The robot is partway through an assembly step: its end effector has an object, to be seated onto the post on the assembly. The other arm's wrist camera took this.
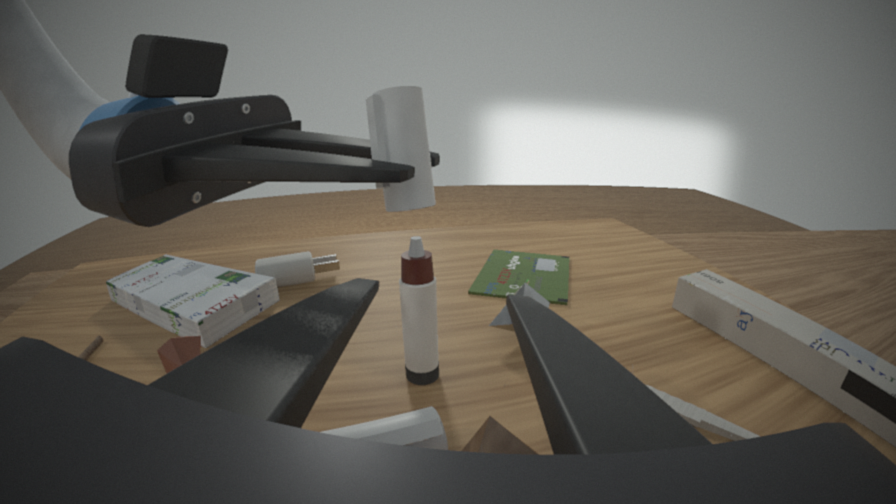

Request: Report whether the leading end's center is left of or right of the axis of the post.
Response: Left
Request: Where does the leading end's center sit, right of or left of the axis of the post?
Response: Left
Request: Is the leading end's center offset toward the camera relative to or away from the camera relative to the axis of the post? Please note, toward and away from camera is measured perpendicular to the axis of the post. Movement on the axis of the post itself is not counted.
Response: Toward
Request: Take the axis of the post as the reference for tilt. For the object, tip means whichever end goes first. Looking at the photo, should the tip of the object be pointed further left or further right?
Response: It should be pointed further left.
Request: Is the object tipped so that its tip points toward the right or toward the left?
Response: Its tip points toward the right.
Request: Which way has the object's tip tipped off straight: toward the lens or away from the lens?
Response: Toward the lens, by 7.8°.
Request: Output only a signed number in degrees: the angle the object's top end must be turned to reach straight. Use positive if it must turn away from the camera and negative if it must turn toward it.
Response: -7.8
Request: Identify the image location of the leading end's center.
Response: [410, 208]
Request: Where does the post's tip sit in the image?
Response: [415, 237]
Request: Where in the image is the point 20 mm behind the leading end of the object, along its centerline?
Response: [403, 148]
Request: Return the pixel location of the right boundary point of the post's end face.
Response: [421, 237]
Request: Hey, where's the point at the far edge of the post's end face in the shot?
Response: [415, 236]
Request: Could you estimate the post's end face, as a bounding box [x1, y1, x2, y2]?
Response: [410, 236, 421, 239]
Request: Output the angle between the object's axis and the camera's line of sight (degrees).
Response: 85.2
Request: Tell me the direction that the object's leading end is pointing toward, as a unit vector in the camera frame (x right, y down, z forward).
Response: [0.11, 0.97, 0.23]
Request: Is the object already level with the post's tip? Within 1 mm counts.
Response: No
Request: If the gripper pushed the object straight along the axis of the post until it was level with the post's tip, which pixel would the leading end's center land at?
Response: [412, 241]
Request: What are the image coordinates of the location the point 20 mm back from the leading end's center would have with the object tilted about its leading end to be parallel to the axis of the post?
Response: [409, 148]
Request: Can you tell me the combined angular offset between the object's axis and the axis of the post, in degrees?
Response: 9.4
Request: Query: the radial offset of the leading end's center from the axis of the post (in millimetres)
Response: 4.6
